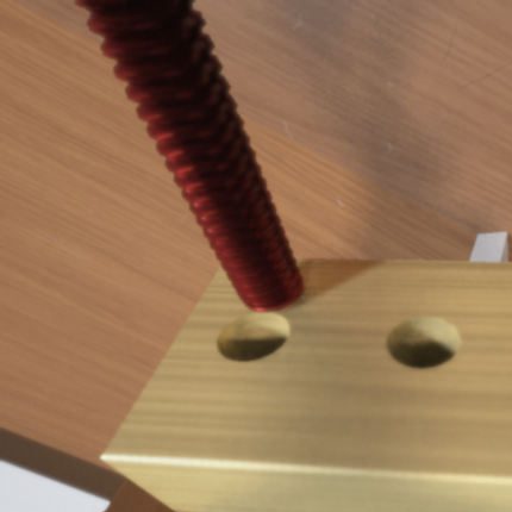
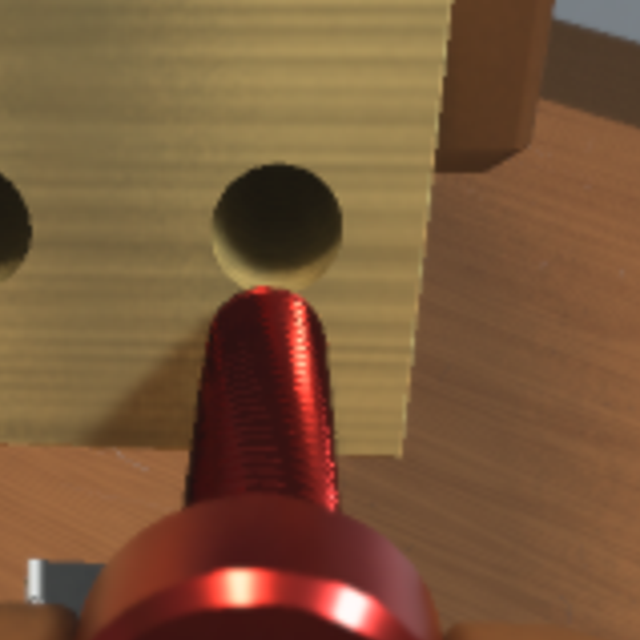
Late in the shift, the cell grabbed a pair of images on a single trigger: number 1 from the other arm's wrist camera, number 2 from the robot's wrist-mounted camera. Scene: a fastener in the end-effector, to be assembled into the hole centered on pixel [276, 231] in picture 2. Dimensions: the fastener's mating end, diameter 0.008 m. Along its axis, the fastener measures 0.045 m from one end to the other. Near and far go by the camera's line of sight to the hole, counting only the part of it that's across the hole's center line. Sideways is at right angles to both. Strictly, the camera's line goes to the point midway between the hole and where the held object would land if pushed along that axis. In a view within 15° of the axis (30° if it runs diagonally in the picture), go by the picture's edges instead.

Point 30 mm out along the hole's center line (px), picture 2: (265, 447)
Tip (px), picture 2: (265, 343)
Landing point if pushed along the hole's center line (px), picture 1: (275, 295)

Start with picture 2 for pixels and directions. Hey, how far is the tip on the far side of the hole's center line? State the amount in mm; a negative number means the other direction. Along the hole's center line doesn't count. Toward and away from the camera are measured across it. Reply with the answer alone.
+7.2

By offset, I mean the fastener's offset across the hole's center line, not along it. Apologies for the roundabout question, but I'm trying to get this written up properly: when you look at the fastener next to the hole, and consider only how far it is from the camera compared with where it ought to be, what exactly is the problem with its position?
It's too far from the camera
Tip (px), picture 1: (273, 292)
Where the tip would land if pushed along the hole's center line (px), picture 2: (265, 340)

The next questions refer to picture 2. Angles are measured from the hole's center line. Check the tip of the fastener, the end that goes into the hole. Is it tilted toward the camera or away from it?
Away from it

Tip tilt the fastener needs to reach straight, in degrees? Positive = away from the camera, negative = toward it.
-2.7°
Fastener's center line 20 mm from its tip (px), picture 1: (180, 92)

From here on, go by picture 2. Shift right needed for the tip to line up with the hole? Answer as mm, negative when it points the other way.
+0.3

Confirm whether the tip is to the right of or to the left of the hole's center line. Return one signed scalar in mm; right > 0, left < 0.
-0.3
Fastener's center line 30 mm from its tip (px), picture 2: (259, 563)
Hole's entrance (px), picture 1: (253, 335)

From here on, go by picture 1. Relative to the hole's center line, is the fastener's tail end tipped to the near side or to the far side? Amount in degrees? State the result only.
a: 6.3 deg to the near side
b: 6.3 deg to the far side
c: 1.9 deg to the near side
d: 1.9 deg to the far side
c

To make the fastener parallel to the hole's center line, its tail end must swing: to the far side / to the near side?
Far side
